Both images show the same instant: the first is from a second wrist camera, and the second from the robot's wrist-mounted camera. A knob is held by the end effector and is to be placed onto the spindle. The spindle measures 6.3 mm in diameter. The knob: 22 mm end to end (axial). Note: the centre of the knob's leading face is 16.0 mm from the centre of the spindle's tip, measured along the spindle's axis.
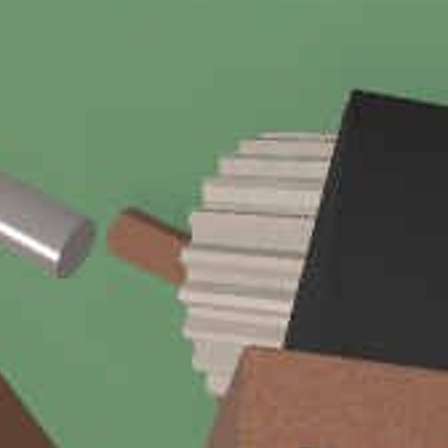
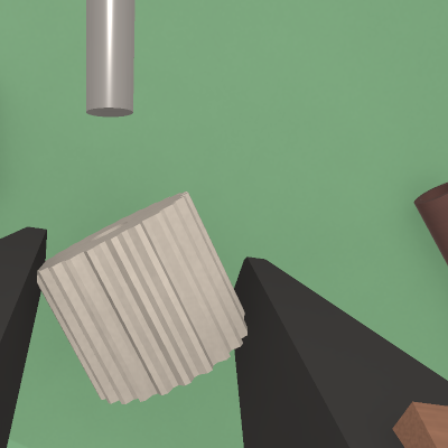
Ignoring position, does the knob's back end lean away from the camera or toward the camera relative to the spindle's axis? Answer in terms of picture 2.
Away

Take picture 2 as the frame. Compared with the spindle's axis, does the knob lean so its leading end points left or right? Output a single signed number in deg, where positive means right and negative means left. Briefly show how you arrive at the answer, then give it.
Leading end at [108, 231]
20 mm back along its center line: [165, 343]
If it were straight, that would be at [107, 358]
The difference has a component of 58.3 px right
At about 6.29 px/mm, that's 58.3 / 6.29 = 9.3 mm
Its back end leans asin(9.3 / 20) = 28° that way, so its leading end points left
So: -28

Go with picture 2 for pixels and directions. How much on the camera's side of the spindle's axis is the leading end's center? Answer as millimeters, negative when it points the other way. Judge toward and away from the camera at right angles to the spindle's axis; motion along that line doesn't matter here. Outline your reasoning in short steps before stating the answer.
Picture 2: leading end at [108, 231], spindle at [109, 112]
Picture 1: leading end at [265, 272], spindle at [76, 249]
Let g be the gap along the axis, d the offset away from picture 2's camera, and s the offset to the right in picture 2
s ≈ 0.0 mm
In picture 2 it looks 17.1 mm out along the axis: 0.98 g + 0.19 d = 17.1
In picture 1 it looks -6.6 mm across the axis (down is positive): -0.83 d - 0.55 s = -6.6
Solving: g = 15.9 mm, d = 8.0 mm
So: -8.0
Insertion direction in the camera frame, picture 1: [-0.86, -0.45, 0.24]
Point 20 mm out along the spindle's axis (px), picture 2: [108, 262]
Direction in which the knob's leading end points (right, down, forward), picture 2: [-0.46, -0.87, -0.18]
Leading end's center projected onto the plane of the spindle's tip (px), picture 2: [109, 123]
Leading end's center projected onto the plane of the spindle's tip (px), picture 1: [125, 198]

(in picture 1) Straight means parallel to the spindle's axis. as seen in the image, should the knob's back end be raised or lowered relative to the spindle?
it should be lowered.

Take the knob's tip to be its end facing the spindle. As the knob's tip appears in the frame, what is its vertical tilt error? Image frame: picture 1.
Tip tilted down

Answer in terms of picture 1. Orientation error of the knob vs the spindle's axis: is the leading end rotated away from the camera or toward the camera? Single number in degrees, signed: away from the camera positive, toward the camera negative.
22

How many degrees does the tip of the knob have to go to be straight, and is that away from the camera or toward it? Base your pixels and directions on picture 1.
22°, toward the camera
